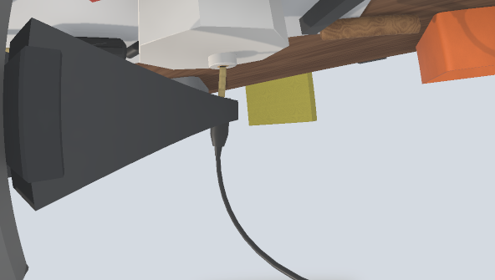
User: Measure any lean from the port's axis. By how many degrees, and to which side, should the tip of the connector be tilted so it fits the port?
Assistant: 9° to the left
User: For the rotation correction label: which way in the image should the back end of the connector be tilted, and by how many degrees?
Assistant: Right, 9°
